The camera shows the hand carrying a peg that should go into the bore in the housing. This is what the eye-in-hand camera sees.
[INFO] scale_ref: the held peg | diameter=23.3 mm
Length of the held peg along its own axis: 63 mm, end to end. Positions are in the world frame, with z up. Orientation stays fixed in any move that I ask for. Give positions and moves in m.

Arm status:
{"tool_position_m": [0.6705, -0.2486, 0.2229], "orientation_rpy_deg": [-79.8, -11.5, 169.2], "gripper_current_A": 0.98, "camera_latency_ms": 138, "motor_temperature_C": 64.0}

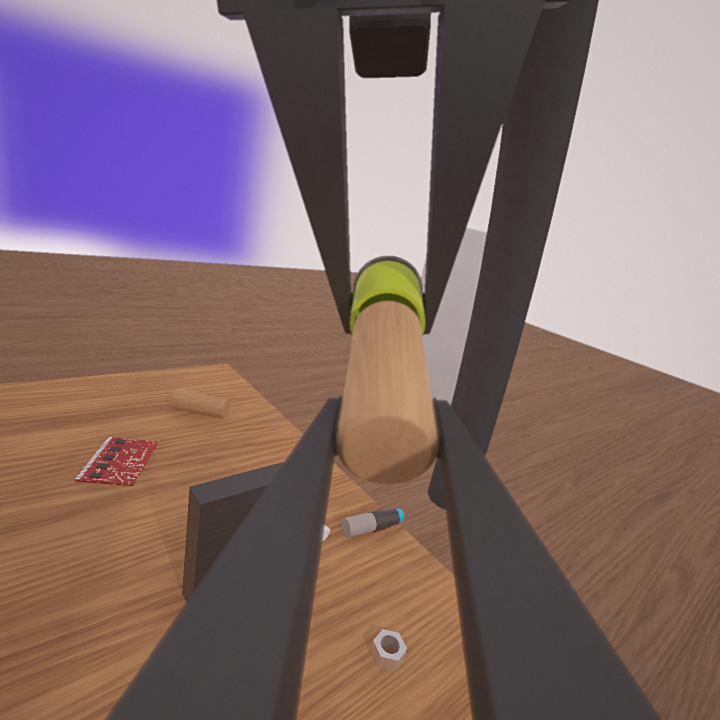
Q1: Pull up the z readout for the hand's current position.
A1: 0.2229
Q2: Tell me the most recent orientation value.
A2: [-79.8, -11.5, 169.2]
